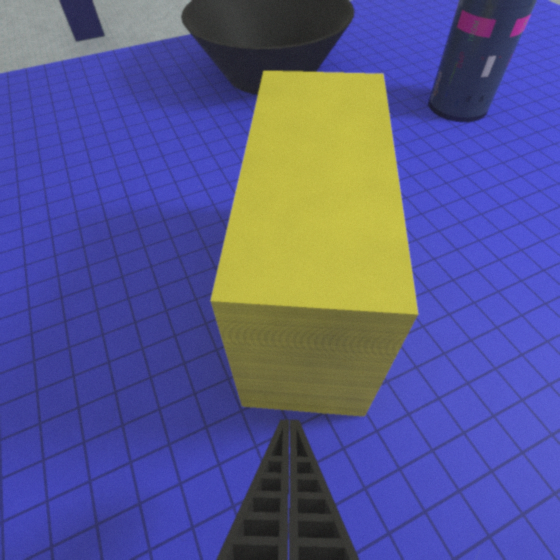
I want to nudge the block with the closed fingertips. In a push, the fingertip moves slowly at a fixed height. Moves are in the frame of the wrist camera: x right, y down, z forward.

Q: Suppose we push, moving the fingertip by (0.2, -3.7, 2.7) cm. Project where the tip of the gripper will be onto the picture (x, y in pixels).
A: (293, 323)

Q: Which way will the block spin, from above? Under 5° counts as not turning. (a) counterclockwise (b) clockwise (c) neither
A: c

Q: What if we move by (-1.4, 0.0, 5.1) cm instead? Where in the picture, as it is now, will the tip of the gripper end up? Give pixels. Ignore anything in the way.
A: (257, 394)

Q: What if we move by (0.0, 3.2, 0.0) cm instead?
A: (289, 530)

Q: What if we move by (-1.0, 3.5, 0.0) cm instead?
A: (262, 538)
